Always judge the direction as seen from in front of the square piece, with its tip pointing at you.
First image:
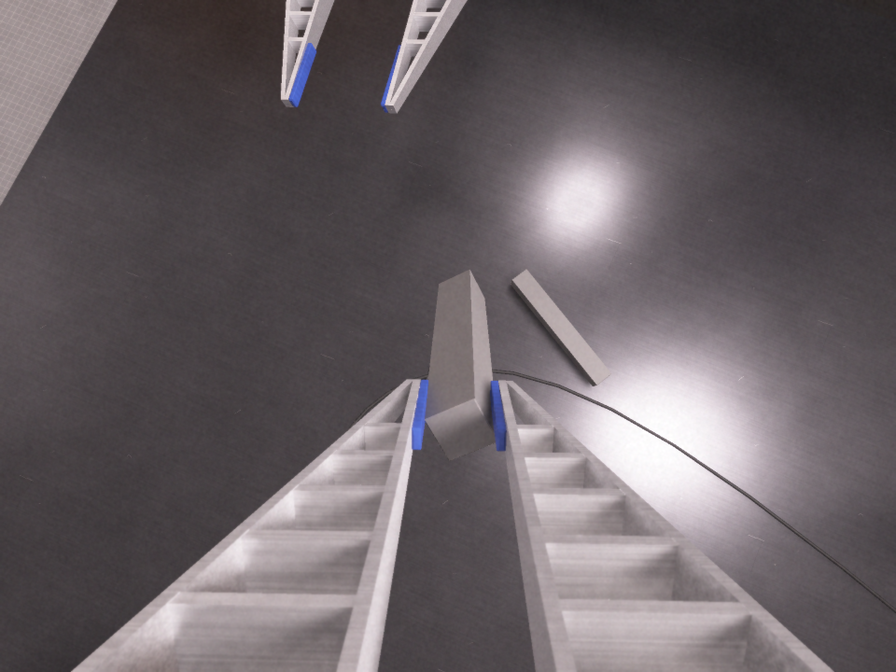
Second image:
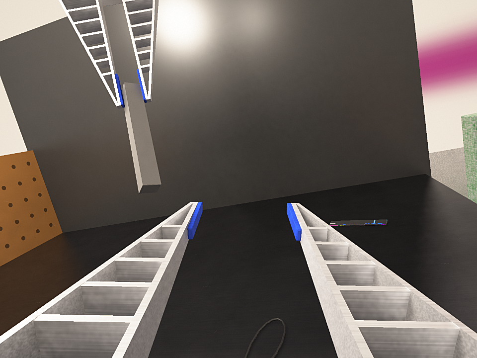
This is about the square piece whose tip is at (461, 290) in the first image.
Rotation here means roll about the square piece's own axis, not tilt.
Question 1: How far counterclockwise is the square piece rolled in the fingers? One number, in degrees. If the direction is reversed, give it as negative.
-27
